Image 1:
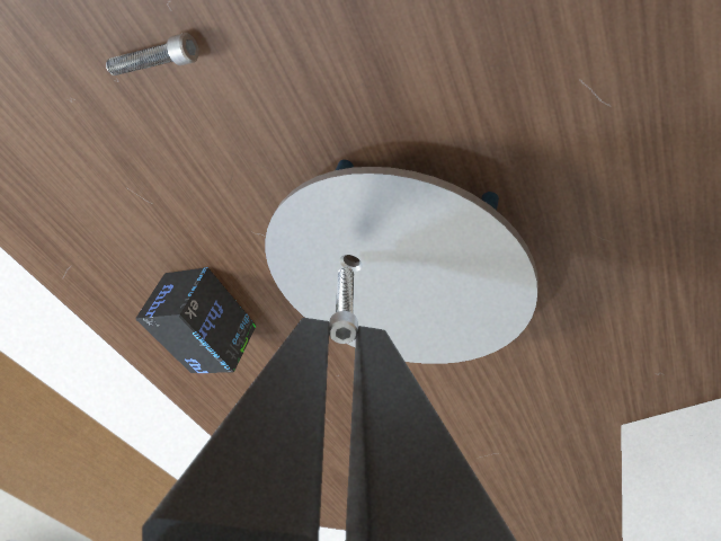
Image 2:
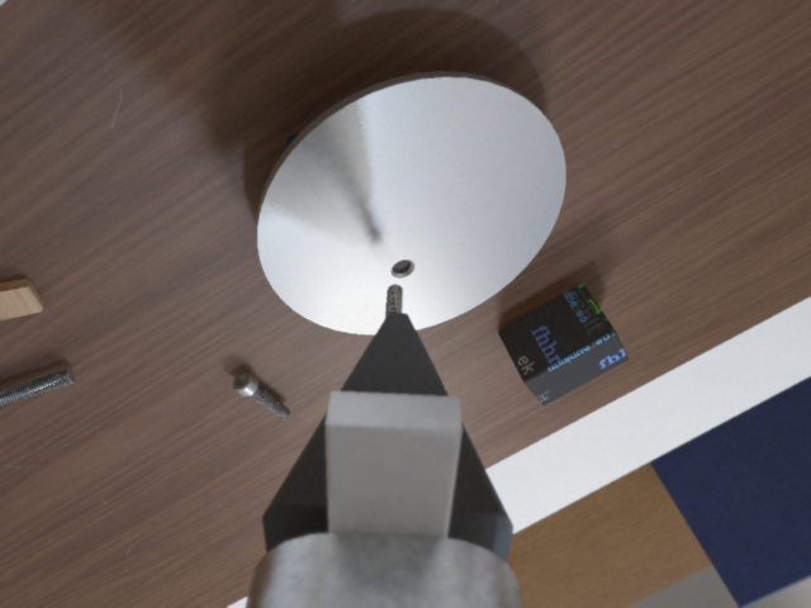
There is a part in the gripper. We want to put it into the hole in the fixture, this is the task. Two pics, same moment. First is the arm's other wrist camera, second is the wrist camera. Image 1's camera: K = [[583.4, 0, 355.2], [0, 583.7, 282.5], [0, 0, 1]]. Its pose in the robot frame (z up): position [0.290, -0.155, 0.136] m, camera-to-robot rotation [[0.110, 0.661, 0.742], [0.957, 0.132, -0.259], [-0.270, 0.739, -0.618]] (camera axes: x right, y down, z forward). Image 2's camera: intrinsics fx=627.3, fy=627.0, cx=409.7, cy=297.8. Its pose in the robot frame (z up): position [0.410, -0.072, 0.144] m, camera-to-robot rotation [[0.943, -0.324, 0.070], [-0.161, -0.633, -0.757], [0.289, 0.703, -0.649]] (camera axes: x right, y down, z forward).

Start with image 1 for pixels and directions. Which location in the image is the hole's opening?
(350, 263)
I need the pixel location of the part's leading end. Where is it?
(346, 273)
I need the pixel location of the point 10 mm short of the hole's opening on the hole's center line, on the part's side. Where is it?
(341, 286)
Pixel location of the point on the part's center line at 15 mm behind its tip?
(344, 302)
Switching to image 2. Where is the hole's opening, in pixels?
(402, 269)
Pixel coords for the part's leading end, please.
(395, 290)
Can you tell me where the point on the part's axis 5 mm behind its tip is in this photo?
(394, 300)
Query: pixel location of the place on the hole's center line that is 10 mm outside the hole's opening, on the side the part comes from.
(412, 292)
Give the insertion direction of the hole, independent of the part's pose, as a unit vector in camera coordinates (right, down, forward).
[-0.29, -0.70, 0.65]
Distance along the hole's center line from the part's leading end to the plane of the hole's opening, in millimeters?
8.4 mm
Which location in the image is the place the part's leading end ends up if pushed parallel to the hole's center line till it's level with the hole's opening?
(387, 270)
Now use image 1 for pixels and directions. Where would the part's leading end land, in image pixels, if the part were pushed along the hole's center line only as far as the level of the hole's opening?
(353, 253)
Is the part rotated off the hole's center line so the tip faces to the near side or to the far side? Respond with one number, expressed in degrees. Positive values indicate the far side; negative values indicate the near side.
20
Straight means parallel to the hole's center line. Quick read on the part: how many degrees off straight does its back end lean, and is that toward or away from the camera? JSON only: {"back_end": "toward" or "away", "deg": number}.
{"back_end": "toward", "deg": 20}
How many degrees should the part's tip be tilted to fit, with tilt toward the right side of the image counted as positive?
10°
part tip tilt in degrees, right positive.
-10
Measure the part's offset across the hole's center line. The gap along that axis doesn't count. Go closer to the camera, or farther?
Farther.
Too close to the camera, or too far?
Too close.
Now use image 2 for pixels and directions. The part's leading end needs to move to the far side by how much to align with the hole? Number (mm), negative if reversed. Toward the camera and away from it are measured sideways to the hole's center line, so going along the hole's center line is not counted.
1.8
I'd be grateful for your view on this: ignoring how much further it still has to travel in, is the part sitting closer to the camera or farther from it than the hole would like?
closer
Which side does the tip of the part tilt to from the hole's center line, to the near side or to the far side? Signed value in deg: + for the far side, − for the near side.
18
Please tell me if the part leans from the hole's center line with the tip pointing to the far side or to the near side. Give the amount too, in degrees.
18 degrees to the far side
